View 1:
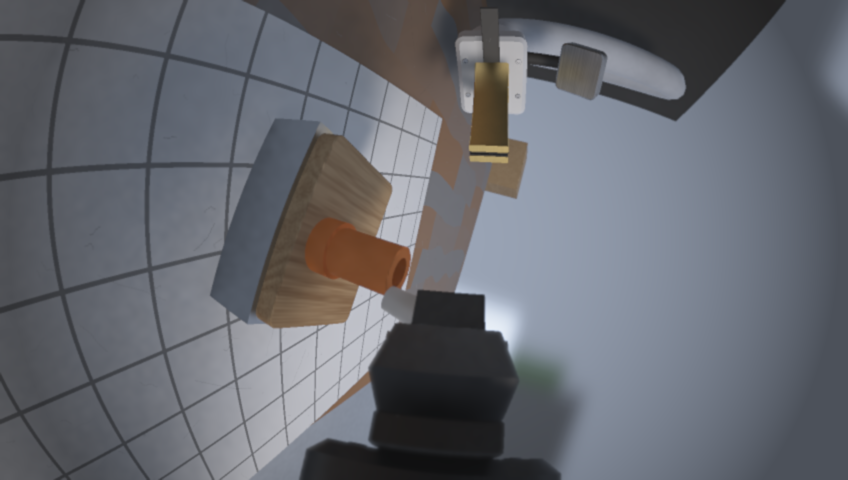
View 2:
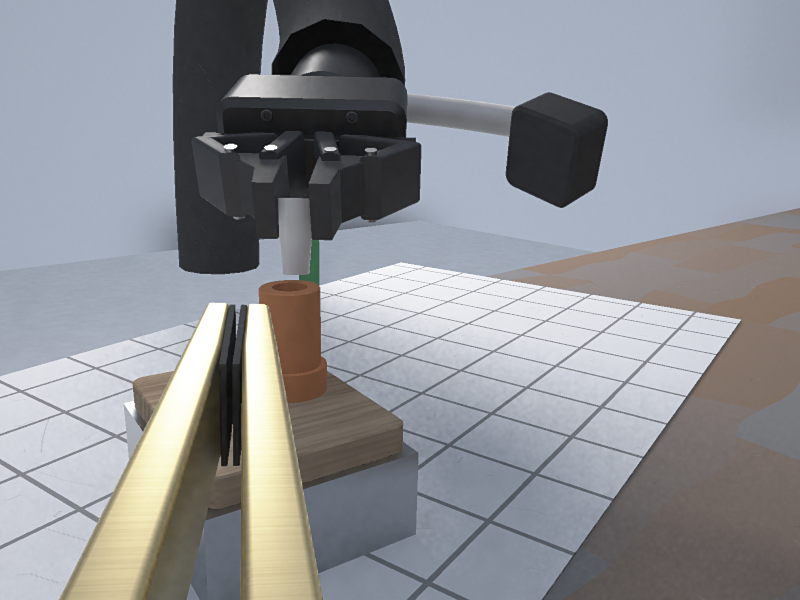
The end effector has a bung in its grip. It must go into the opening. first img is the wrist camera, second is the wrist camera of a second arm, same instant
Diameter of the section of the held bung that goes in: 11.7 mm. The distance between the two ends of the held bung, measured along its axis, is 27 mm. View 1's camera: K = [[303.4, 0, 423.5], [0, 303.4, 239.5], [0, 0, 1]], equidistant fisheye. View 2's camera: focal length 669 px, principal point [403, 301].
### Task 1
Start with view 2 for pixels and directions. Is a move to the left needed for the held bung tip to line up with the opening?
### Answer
yes
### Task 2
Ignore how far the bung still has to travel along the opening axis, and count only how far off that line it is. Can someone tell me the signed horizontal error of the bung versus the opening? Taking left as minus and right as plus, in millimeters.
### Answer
+2.3 mm
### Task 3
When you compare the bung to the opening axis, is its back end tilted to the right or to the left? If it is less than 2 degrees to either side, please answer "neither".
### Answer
neither
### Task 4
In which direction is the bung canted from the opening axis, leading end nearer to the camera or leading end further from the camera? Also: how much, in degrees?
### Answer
nearer, 7 degrees
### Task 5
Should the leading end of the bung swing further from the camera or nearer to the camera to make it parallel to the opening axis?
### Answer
further
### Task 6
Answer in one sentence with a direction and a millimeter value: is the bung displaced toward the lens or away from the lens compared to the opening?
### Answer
It is displaced 12.1 mm away from the lens.
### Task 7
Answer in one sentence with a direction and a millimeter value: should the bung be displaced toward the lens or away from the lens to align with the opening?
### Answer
It should be displaced 12.1 mm toward the lens.
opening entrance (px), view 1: [399, 272]
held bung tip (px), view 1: [388, 298]
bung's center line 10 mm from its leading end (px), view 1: [411, 310]
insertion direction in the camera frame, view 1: [-0.91, -0.28, 0.30]
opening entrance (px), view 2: [289, 286]
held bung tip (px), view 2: [295, 273]
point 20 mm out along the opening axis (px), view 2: [288, 229]
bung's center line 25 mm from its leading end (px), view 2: [295, 204]
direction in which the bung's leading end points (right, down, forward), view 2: [-0.02, 0.99, 0.15]
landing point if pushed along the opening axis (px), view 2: [295, 278]
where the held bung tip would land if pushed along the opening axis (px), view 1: [384, 296]
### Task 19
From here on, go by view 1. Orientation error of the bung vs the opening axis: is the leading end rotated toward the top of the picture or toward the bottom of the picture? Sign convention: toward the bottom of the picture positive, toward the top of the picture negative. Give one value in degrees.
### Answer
-6
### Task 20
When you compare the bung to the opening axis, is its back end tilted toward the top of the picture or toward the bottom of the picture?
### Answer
down
